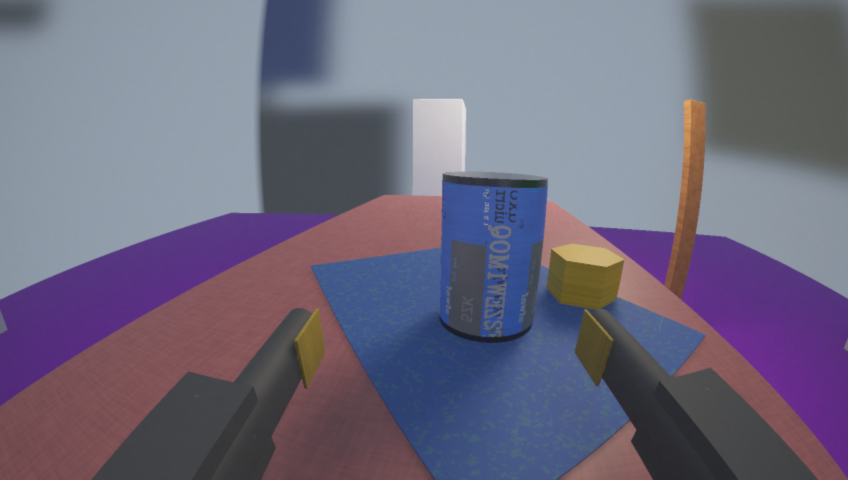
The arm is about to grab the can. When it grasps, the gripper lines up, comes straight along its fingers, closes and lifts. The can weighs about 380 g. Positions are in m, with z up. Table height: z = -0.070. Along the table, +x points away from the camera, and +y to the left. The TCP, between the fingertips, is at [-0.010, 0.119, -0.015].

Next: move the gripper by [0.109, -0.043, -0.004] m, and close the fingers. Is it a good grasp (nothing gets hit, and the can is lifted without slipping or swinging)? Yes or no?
Yes

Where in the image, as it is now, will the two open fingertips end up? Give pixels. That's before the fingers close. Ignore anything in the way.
[426, 257] and [568, 258]

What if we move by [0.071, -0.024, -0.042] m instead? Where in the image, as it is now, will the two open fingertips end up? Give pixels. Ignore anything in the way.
[396, 332] and [555, 330]

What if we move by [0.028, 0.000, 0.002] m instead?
[338, 297] and [556, 299]
